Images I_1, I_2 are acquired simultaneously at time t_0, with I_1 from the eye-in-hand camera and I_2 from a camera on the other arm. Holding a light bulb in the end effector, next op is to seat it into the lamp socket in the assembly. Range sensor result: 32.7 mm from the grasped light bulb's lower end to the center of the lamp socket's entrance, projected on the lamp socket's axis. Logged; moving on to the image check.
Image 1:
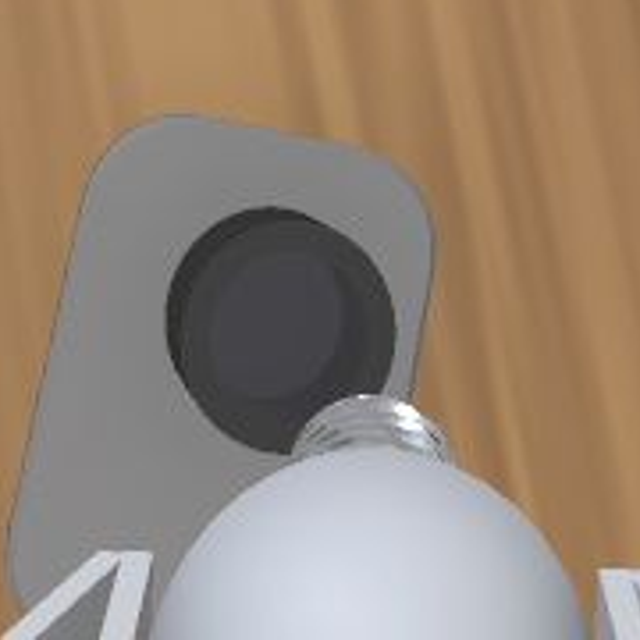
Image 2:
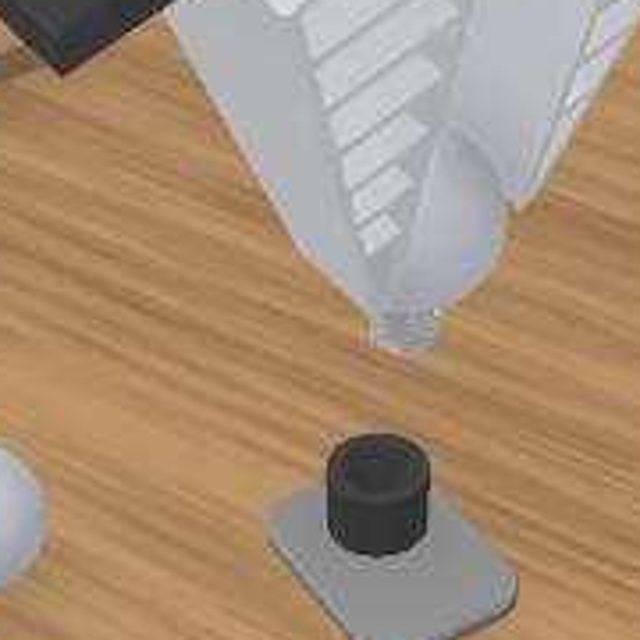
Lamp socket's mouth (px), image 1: (289, 336)
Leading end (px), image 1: (371, 475)
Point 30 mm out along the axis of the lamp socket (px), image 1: (353, 395)
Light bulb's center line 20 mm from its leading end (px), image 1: (370, 631)
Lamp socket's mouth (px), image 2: (378, 467)
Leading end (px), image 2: (403, 326)
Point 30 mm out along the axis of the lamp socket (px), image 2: (379, 328)
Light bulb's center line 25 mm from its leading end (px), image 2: (414, 229)
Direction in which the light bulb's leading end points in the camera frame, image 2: [0.00, 0.36, 0.93]
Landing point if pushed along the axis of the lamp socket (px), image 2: (400, 478)
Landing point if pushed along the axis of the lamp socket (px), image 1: (297, 397)

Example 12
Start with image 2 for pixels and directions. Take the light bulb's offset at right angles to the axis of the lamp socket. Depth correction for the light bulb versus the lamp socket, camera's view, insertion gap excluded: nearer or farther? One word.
farther

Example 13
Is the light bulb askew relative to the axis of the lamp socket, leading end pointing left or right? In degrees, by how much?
Left, 3°

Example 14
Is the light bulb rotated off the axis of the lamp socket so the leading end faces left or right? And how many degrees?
Left, 3°

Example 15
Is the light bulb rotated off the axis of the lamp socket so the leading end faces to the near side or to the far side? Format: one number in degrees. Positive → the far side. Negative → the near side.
+18

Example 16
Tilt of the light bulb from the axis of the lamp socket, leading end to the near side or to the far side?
Far side

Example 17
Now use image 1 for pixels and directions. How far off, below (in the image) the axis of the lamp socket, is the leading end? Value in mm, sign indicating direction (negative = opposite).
+4.7
